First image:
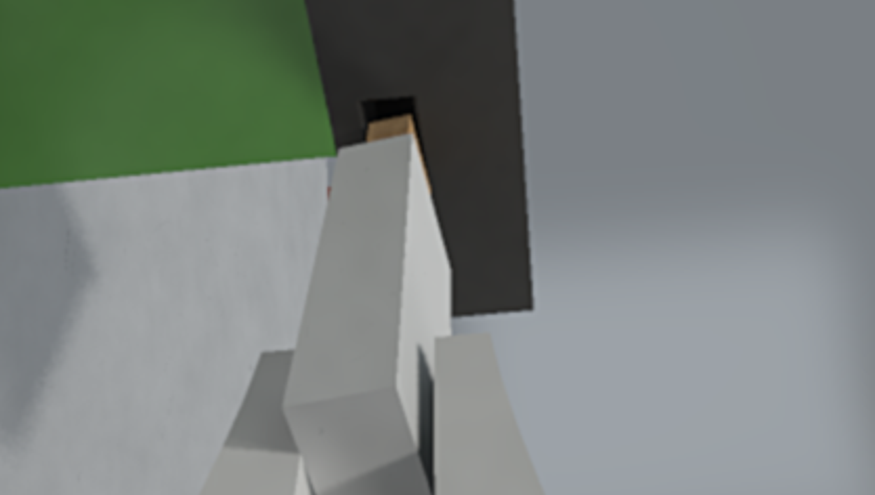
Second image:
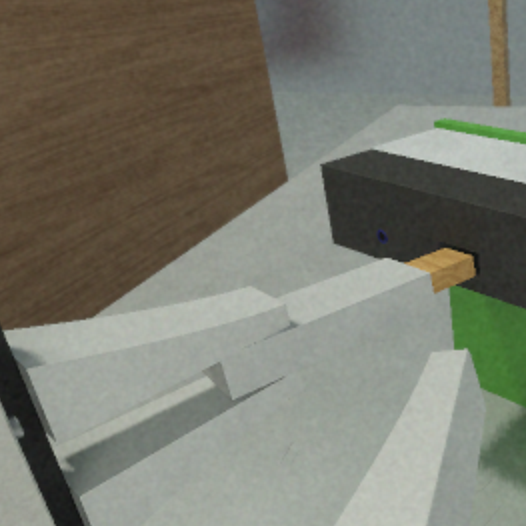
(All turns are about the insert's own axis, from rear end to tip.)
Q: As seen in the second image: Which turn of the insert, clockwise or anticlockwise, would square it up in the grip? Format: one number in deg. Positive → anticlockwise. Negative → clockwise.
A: -7
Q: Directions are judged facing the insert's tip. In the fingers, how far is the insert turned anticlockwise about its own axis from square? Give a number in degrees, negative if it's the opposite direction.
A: -7
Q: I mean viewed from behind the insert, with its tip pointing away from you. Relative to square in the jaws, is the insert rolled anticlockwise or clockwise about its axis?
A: Anticlockwise
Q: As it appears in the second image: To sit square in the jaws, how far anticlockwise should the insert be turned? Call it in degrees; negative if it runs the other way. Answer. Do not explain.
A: -7
